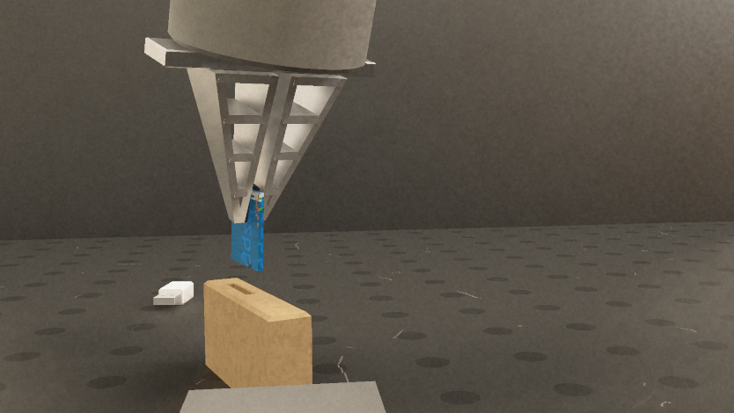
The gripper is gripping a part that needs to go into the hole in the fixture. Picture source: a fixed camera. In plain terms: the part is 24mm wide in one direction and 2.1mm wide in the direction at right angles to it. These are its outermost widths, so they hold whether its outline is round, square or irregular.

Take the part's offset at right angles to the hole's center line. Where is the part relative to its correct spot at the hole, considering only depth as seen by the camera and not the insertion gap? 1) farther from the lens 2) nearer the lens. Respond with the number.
1
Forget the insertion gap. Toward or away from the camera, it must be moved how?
Toward the camera
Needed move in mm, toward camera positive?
9.3 mm
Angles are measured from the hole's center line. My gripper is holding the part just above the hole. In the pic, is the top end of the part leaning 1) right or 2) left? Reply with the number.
1
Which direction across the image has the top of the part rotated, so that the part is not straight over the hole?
Right
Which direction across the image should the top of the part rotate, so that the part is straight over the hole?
Left
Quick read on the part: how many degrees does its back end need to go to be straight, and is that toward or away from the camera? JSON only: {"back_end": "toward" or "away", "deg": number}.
{"back_end": "away", "deg": 5.5}
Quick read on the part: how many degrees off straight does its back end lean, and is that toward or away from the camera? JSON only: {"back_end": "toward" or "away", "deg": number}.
{"back_end": "toward", "deg": 5.5}
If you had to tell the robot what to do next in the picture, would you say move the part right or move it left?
I'd say move it left.
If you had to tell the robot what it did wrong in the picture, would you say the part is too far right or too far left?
I'd say it's too far right.
